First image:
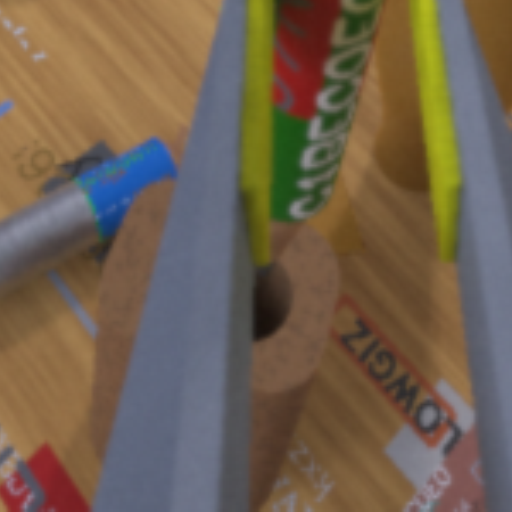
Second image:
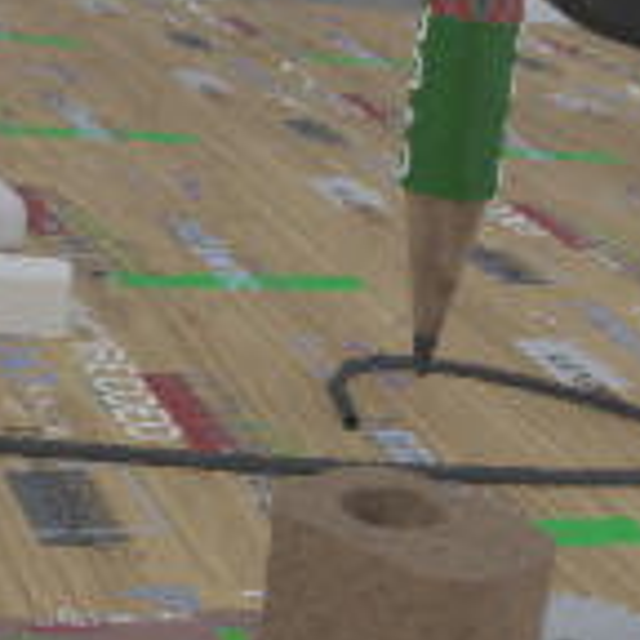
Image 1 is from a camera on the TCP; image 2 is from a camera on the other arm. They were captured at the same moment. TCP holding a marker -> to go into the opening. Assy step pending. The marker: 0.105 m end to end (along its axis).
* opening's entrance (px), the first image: (247, 291)
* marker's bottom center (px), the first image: (263, 272)
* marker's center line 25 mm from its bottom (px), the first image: (283, 182)
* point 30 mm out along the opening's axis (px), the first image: (270, 199)
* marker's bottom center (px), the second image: (420, 376)
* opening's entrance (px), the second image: (392, 507)
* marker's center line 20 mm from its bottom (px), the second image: (439, 239)
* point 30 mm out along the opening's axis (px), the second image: (419, 304)
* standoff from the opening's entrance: 18.2 mm
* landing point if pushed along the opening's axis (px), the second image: (404, 496)
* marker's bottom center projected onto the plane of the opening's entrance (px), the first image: (249, 325)
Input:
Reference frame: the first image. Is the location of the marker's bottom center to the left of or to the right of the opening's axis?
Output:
right
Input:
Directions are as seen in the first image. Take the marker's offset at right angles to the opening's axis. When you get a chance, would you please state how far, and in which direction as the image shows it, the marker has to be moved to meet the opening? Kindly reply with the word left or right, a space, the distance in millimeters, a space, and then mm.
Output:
left 1.6 mm
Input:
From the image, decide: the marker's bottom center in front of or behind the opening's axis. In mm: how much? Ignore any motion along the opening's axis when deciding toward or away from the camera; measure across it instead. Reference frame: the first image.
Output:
4.9 mm in front
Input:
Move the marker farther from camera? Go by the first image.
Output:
Yes
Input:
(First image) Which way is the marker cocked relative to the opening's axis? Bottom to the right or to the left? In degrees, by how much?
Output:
1 degree right
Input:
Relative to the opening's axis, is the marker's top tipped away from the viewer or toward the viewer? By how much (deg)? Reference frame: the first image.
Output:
1 degree away
